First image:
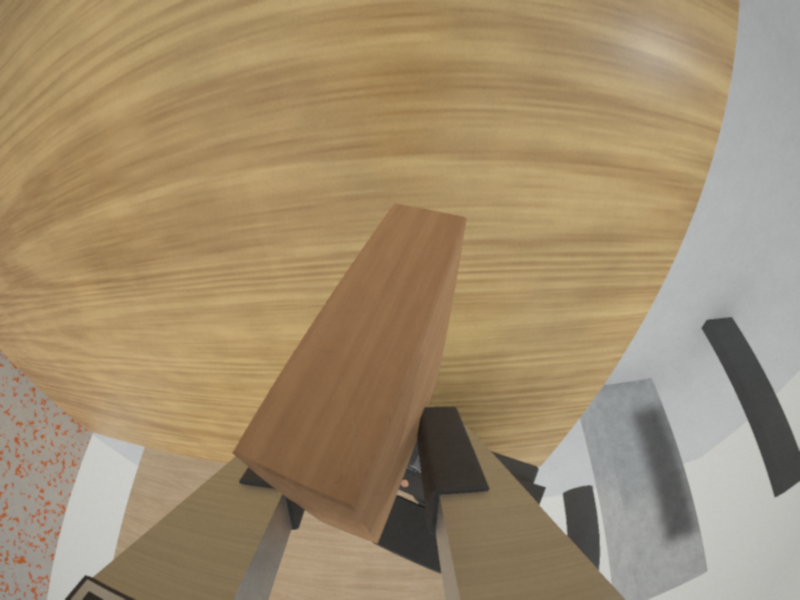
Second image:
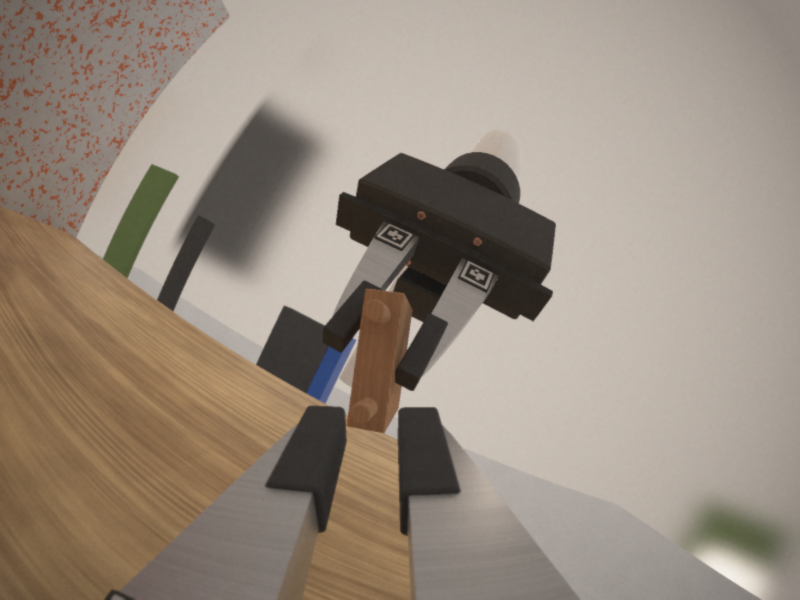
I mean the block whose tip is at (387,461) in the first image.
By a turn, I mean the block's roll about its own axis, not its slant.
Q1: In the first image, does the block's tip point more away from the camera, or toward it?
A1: Away

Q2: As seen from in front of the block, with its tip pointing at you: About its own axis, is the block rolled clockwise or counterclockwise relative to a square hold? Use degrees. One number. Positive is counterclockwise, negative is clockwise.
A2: +20

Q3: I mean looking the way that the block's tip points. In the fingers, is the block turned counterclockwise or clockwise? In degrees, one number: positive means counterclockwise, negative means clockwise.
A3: -20

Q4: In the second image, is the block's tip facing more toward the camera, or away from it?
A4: Toward
